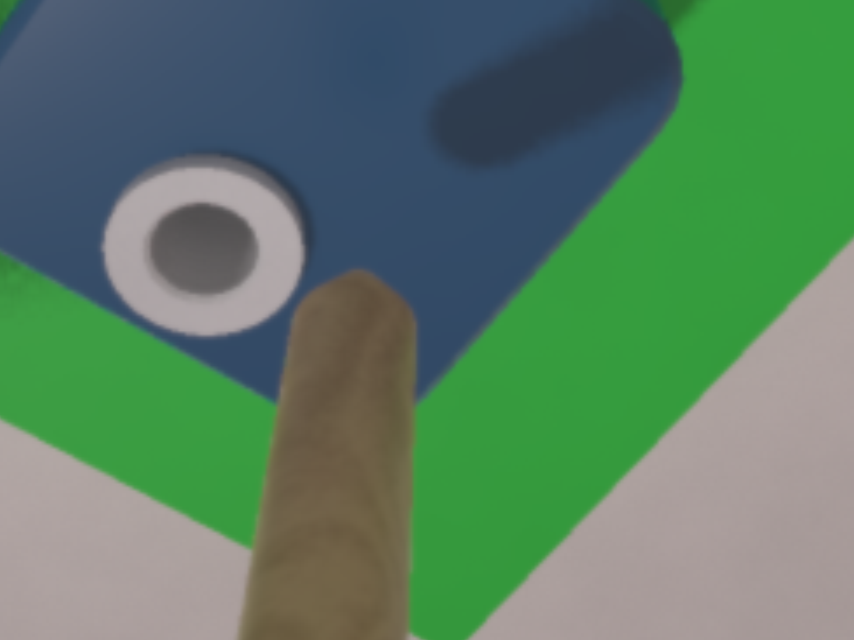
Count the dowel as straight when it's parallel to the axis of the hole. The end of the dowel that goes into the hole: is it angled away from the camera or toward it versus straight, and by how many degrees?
Away from the camera, 2°

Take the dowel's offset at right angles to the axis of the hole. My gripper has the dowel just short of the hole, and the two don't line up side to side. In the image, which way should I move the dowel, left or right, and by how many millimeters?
Left, 18 mm

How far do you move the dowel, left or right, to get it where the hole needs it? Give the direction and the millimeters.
18 mm left

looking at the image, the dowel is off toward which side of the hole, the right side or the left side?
the right side

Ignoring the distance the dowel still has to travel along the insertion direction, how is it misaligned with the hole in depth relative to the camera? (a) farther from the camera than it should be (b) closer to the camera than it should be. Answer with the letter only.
b

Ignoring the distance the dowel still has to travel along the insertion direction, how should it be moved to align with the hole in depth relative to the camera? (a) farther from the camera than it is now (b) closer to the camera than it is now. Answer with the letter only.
a

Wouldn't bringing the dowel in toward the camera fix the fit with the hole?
No

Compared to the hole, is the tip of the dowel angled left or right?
Right.

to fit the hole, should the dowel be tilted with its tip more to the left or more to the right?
left

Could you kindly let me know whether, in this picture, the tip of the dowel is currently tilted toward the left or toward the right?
The tip is tilted toward the right.
